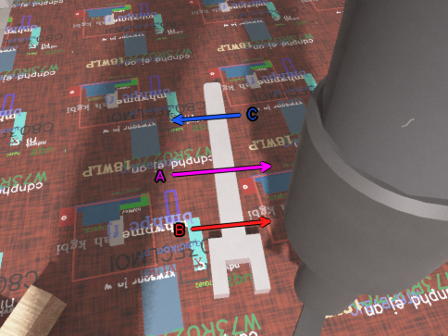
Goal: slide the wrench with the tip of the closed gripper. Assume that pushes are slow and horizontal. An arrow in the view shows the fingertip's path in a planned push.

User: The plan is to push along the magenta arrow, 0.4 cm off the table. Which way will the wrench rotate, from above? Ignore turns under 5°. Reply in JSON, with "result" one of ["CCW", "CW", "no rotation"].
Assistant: {"result": "CW"}
